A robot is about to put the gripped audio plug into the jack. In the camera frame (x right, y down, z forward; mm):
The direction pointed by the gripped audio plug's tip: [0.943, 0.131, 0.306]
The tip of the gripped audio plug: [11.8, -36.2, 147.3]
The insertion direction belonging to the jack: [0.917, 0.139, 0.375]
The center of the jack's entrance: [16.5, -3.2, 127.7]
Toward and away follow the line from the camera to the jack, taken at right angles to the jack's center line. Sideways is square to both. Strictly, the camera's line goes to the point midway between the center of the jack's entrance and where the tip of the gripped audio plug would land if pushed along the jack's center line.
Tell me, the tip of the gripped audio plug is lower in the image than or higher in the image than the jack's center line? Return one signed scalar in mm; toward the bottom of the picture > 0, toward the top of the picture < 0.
-28

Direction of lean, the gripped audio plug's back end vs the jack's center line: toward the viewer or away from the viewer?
Away

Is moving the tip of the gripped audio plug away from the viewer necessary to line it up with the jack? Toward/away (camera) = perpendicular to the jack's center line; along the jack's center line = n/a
No

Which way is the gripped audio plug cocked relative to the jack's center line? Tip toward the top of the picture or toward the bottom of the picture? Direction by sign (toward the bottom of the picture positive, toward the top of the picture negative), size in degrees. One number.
-1
